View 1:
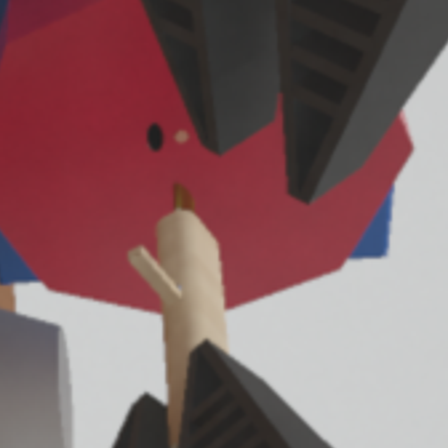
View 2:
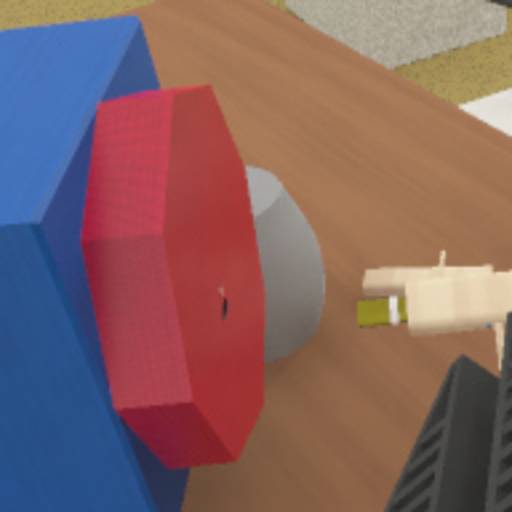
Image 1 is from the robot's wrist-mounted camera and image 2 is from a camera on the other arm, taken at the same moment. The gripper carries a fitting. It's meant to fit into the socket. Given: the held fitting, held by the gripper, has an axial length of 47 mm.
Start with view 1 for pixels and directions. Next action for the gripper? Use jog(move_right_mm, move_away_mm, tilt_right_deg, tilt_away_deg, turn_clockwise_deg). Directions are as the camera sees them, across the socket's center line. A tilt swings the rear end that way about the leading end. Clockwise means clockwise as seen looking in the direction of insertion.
jog(-3.5, 10.2, 0, 0, 28)
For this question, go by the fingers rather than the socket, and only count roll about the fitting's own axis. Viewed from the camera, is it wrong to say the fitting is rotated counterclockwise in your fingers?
Yes
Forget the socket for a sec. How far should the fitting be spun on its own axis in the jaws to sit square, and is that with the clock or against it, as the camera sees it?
16 degrees against the clock
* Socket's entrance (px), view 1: x=155, y=137
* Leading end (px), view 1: x=183, y=193
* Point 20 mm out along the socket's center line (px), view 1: x=160, y=221
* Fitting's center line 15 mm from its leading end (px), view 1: x=189, y=268
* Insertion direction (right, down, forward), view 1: [-0.02, -0.72, 0.70]
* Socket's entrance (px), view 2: x=224, y=309
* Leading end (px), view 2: x=358, y=314
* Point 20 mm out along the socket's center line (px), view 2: x=329, y=298
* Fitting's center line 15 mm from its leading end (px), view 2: x=441, y=305
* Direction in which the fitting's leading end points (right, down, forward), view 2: [-0.99, 0.10, 0.04]
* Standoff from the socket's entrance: 26.2 mm
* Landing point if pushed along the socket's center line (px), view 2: x=212, y=329
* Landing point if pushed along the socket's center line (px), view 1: x=173, y=82
